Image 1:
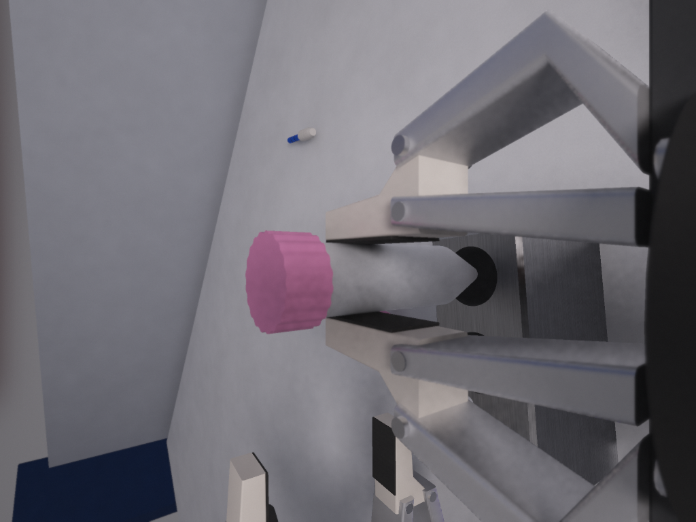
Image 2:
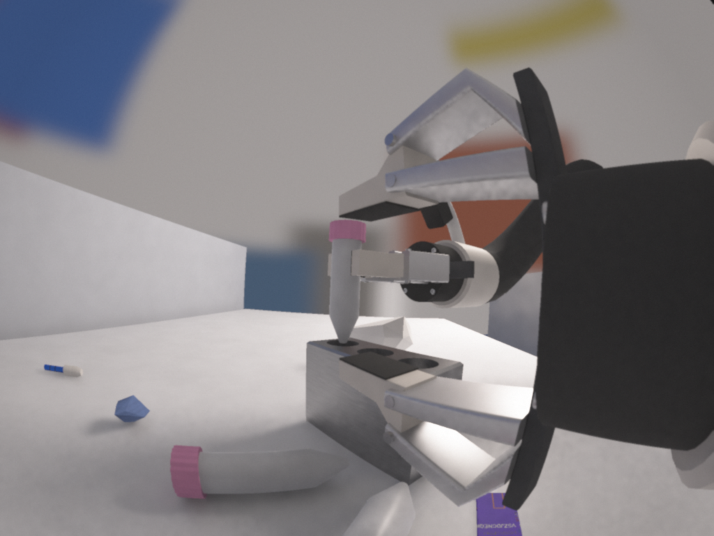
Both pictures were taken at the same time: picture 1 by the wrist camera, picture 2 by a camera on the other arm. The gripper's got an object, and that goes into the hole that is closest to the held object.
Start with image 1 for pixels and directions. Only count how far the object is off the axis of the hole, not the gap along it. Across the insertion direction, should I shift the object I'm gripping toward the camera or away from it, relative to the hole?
I should shift it away from the camera.

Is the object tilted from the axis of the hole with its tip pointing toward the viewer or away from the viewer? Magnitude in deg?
0.0°

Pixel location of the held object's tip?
[471, 274]

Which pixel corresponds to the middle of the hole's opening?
[470, 276]

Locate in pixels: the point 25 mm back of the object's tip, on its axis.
[429, 275]

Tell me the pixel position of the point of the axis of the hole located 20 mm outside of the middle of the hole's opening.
[437, 277]

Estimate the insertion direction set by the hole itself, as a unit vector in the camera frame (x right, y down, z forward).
[0.82, 0.00, 0.58]

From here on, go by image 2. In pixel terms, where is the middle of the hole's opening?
[342, 343]

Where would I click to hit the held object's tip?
[343, 342]

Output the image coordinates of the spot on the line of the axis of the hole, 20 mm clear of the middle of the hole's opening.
[343, 316]

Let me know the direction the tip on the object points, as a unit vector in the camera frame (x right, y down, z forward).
[-0.04, 1.00, -0.05]

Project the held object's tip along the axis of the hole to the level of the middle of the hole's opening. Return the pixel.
[343, 342]

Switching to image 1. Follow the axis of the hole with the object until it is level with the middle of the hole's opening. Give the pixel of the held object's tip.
[472, 273]
